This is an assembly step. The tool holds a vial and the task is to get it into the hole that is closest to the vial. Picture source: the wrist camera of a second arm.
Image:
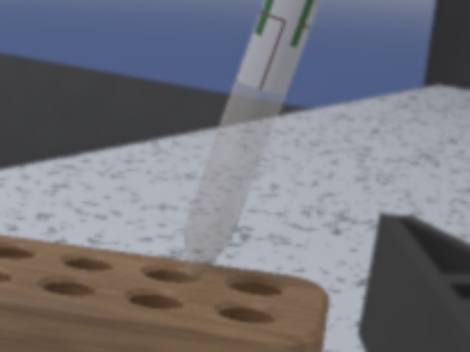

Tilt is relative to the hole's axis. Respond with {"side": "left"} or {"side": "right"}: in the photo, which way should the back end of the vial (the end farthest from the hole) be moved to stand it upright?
{"side": "left"}
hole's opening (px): (171, 273)
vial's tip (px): (192, 274)
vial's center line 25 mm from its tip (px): (228, 176)
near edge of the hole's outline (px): (170, 280)
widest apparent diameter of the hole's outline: 51 px
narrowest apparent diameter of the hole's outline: 15 px
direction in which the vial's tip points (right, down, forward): [-0.28, 0.92, 0.28]

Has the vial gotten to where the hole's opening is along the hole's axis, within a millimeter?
yes
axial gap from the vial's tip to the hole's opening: 0 mm
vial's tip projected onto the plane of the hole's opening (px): (192, 276)
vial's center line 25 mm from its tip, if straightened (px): (203, 171)
